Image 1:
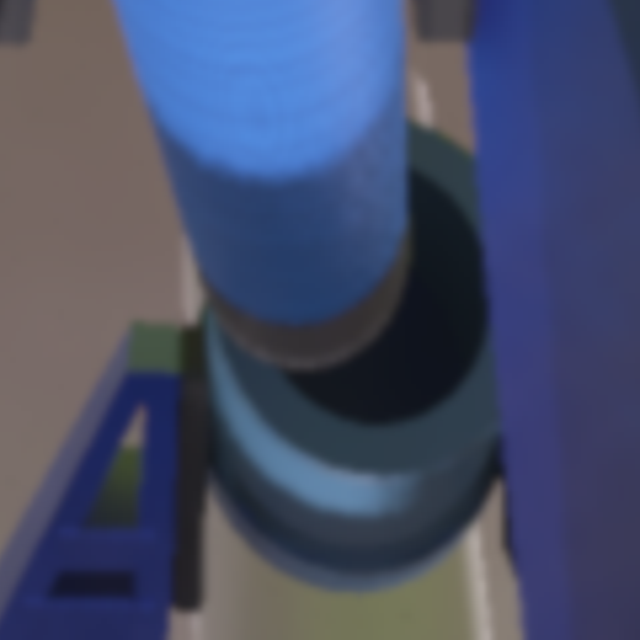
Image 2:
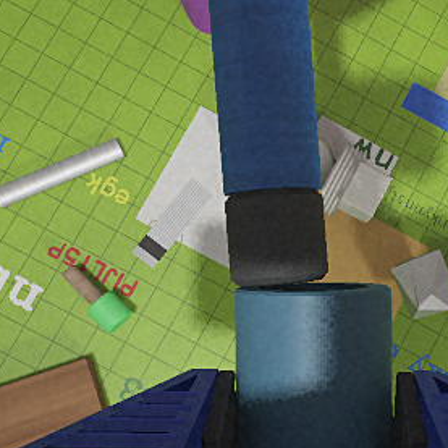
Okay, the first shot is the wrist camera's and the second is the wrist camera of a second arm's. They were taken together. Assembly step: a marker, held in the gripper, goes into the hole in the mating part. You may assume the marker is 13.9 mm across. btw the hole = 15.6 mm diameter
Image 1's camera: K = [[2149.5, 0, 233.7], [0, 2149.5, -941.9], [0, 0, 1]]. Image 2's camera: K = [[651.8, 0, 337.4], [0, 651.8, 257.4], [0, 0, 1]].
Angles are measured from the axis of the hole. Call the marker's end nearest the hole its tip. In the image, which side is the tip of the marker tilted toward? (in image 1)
Right
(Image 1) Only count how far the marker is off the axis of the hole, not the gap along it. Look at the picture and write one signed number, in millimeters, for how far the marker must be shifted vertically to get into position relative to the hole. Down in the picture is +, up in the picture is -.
+2 mm
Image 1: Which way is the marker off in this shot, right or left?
It's off to the left.
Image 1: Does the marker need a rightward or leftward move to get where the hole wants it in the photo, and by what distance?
Rightward, 5 mm
